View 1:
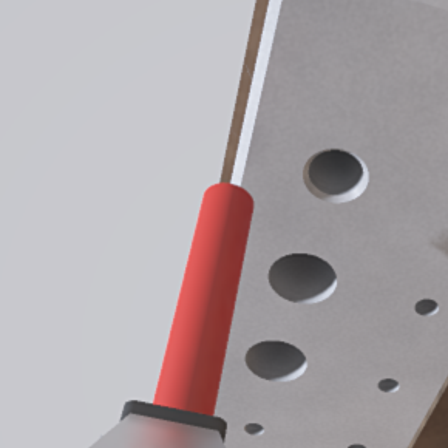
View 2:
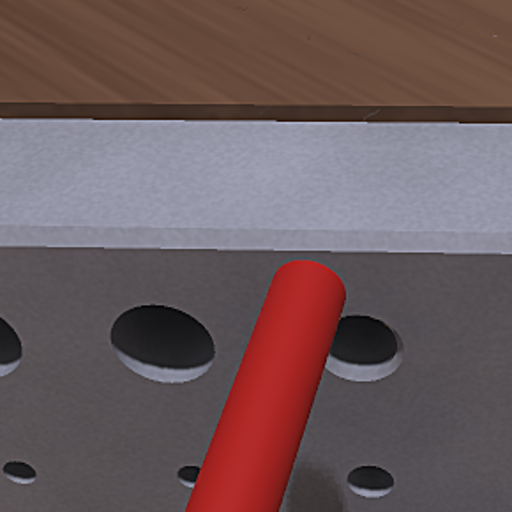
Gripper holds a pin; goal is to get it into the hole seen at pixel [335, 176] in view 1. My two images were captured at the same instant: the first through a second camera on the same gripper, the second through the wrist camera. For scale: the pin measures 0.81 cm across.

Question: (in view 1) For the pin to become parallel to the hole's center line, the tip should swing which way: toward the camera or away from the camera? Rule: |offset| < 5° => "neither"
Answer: Away
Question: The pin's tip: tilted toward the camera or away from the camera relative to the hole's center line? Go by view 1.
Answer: Toward
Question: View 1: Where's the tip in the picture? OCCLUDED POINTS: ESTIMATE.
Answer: (229, 198)
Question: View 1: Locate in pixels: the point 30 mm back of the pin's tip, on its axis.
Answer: (196, 351)
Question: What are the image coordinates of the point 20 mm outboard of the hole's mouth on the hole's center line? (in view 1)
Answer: (328, 258)
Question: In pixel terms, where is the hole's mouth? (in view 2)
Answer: (359, 348)
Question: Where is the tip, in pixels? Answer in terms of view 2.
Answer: (311, 284)
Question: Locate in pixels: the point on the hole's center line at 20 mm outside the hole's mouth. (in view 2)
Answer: (342, 472)
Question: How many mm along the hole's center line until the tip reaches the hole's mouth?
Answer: 7.4 mm
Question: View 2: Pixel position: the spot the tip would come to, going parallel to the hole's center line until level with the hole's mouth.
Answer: (318, 241)
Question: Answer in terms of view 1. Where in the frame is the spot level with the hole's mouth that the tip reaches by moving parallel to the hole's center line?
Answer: (235, 169)
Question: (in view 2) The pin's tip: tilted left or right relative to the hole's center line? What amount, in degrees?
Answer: Right, 6°
